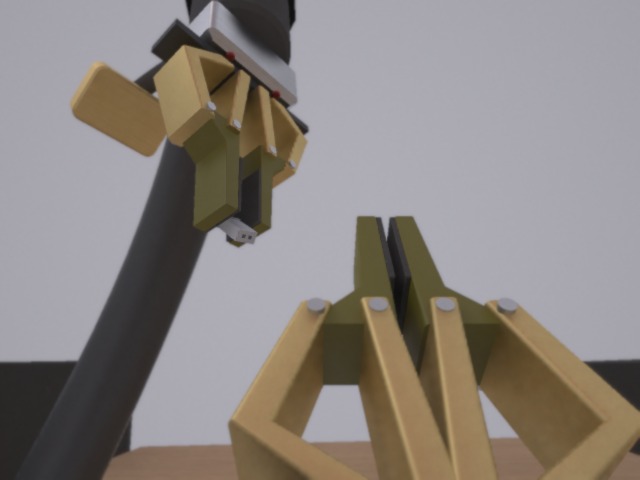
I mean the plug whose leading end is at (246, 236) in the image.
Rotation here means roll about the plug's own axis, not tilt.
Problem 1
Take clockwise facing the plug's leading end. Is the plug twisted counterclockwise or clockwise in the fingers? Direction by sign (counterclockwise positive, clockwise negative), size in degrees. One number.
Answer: 13
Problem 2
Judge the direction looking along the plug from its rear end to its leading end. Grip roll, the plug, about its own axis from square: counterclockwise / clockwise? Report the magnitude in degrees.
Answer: Clockwise, 13°
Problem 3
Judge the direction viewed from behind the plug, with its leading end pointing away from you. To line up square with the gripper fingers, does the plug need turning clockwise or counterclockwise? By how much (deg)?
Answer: Counterclockwise, 13°
